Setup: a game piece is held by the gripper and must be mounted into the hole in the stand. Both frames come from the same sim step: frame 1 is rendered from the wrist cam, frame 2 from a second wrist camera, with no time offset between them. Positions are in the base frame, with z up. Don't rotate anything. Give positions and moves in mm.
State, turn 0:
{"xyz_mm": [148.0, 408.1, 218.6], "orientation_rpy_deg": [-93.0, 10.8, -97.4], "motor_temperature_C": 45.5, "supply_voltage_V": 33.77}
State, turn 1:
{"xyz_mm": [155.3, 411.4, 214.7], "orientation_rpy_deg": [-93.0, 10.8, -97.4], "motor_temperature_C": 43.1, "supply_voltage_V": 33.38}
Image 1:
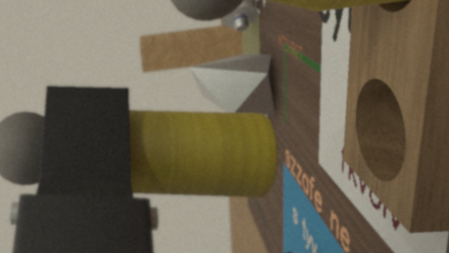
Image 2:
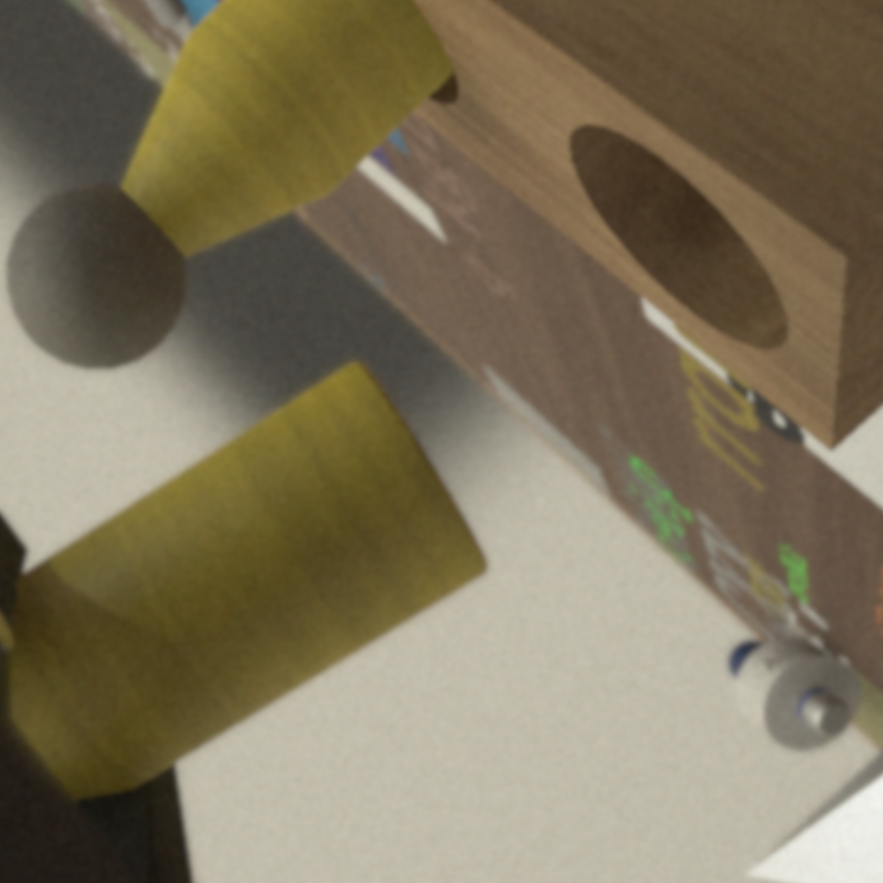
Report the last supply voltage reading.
33.38 V
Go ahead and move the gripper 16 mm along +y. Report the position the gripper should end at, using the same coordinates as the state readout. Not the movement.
[155.3, 427.4, 214.7]
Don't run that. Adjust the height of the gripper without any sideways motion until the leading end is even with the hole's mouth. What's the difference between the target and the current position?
[0.0, 0.0, -31.6]
